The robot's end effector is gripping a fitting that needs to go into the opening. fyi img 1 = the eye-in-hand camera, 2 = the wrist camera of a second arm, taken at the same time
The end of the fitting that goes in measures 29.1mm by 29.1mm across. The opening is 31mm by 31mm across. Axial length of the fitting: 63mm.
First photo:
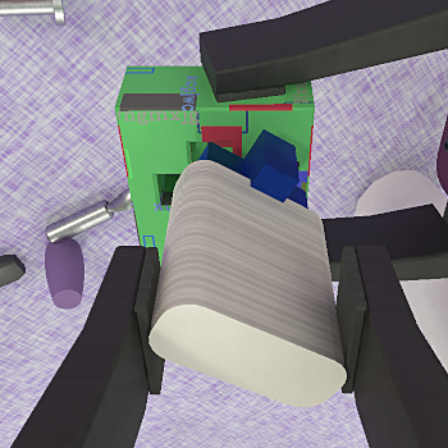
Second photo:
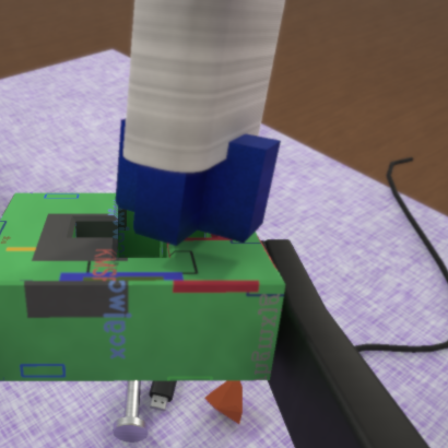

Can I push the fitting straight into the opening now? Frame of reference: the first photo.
No. Tilt the fitting's back end 4.4 deg to the far side, pivoting on its tip. Roll it 30.6 deg counterclockwise, as seen from its back end. Shift the fitting 9.7 mm left and 9.4 mm to the far side. Then slide it straight in.

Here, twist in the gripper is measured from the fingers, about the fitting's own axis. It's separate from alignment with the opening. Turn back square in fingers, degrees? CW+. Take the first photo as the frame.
-30.6°

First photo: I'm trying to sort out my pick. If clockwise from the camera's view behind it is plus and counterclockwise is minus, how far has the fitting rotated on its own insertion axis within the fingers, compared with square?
30.6°

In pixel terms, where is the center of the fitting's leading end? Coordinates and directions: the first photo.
(250, 178)

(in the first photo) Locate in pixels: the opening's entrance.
(213, 192)

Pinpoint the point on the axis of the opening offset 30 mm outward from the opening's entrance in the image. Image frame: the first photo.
(208, 266)

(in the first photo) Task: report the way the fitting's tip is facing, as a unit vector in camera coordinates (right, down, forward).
[-0.01, -0.66, 0.75]

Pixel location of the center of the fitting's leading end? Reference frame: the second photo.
(186, 218)

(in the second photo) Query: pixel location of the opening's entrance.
(141, 226)

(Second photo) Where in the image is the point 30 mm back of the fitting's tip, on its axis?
(208, 61)

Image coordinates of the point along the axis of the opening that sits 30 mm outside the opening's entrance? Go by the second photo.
(143, 87)

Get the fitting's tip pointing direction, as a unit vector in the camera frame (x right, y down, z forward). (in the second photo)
[-0.08, 0.88, 0.47]

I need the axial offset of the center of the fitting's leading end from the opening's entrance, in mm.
6.0 mm

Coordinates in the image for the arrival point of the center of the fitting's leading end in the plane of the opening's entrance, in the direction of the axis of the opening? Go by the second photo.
(184, 244)

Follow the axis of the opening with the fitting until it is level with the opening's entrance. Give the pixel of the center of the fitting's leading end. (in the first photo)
(250, 165)

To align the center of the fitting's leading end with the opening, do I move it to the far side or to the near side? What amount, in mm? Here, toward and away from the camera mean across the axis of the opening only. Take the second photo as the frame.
Far side, 9.5 mm

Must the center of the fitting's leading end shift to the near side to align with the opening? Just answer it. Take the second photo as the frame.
No
